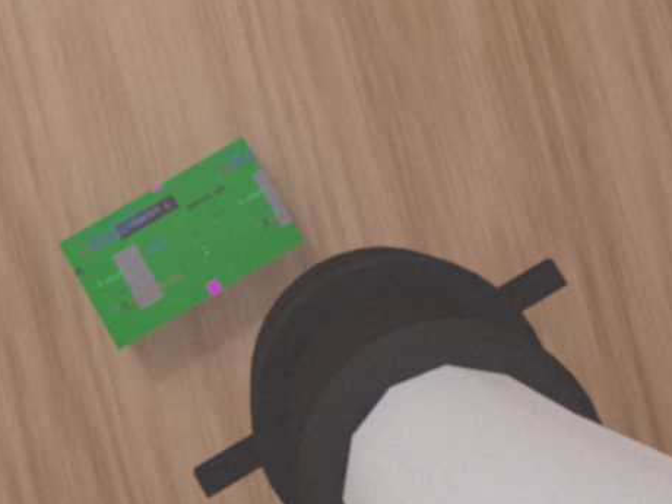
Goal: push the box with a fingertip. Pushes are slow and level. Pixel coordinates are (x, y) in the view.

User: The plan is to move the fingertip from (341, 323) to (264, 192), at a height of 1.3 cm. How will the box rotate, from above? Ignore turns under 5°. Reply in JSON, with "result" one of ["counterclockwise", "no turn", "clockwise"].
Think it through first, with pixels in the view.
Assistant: In the view, it goes mostly up.
The center of mass is at (183, 241).
The push's line passes right of the center of mass.
Pushing up, right of the center of mass, turns it counterclockwise.
Answer: {"result": "counterclockwise"}
